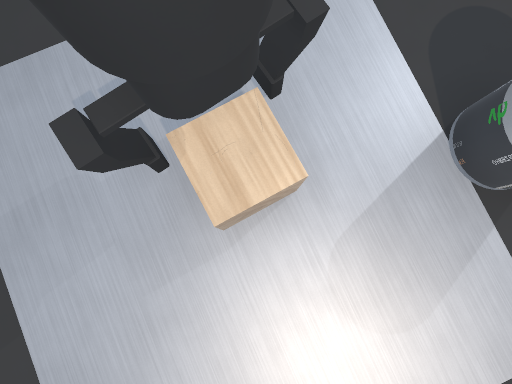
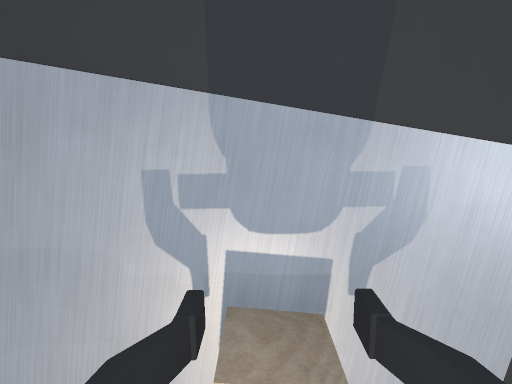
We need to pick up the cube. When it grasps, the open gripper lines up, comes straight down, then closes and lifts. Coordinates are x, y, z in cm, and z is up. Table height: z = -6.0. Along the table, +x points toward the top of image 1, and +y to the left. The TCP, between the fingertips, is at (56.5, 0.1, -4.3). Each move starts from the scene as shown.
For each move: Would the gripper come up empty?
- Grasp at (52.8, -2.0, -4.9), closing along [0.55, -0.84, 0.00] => No
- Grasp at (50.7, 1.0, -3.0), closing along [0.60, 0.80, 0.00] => Yes
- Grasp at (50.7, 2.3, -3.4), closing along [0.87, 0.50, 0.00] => Yes
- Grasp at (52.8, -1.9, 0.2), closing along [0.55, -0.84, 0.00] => Yes
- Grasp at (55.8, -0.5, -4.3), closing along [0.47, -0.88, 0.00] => No
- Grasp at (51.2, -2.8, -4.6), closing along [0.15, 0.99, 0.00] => Yes
